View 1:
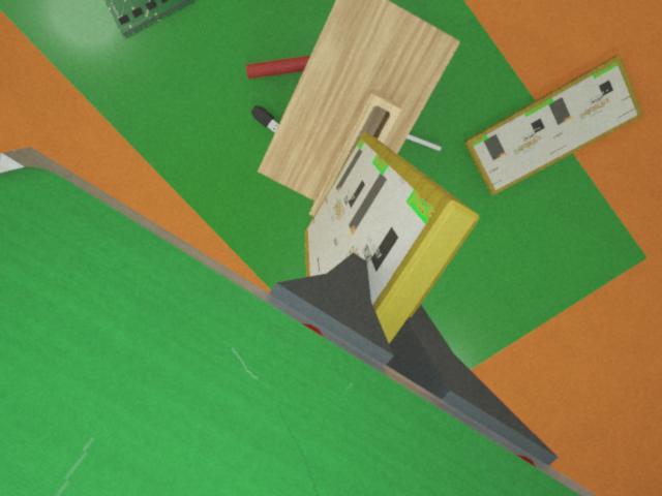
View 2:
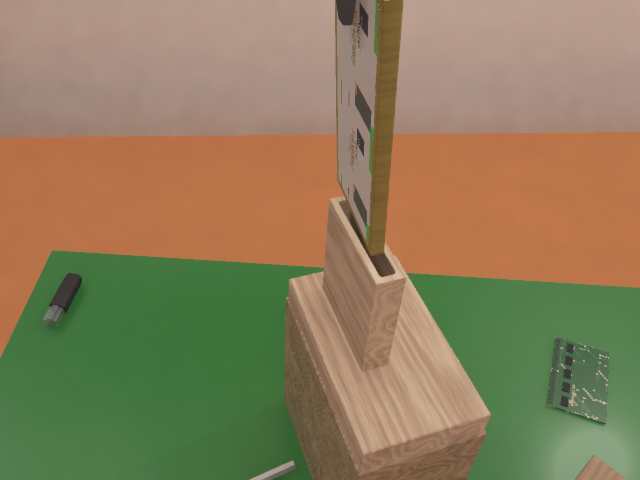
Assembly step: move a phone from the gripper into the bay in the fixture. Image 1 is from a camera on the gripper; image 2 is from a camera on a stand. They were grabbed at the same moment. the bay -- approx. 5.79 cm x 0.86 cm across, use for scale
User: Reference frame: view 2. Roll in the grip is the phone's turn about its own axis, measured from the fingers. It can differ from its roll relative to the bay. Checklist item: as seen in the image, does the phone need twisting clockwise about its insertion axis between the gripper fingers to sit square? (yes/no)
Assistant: Yes
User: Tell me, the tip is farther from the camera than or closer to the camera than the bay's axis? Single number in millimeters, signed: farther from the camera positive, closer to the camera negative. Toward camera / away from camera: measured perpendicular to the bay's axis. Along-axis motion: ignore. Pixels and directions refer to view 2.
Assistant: 11.3
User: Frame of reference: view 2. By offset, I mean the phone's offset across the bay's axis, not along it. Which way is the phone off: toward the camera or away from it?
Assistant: Away from the camera, 11.3 mm.
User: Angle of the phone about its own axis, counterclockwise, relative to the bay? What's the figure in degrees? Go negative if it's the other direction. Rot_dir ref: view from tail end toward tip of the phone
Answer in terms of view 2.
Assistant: -3
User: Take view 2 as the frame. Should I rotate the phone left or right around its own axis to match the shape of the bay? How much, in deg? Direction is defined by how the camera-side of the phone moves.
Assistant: 3° right
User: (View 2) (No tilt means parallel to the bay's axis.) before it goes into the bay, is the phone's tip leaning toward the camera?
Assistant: no
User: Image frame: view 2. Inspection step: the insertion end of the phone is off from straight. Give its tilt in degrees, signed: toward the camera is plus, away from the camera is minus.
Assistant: -7°
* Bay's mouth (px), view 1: [353, 164]
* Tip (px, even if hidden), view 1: [339, 186]
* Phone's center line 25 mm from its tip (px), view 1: [344, 198]
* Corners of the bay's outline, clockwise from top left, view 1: [375, 104], [391, 113], [334, 219], [318, 211]
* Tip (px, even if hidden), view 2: [359, 215]
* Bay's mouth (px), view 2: [365, 235]
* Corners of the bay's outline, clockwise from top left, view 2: [338, 201], [352, 198], [396, 273], [380, 277]
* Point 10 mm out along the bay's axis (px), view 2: [367, 220]
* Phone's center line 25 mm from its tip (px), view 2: [360, 181]
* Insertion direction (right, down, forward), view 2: [-0.05, 0.71, 0.70]
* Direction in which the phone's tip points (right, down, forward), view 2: [0.03, 0.63, 0.77]
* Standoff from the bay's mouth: 2.9 mm
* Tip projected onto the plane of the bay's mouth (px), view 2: [358, 219]
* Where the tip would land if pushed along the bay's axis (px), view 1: [339, 185]
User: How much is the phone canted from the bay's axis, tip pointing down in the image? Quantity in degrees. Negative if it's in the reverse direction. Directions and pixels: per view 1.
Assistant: 1
